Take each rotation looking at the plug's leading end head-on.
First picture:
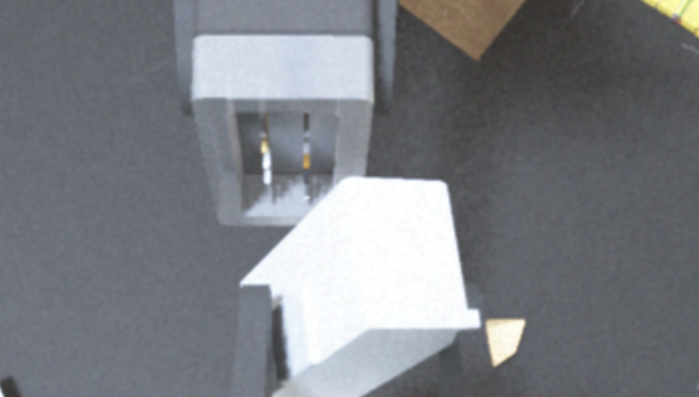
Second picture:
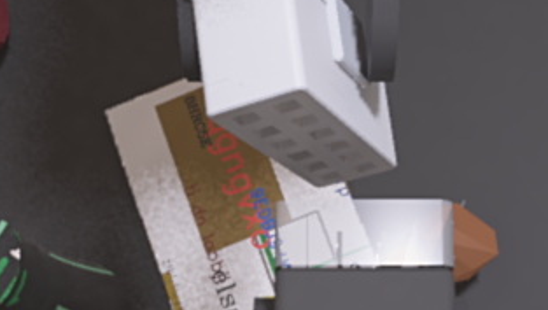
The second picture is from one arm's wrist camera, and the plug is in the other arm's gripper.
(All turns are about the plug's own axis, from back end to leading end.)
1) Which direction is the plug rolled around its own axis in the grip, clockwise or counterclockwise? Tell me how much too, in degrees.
22.6° counterclockwise
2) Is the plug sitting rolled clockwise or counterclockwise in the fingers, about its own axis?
Counterclockwise
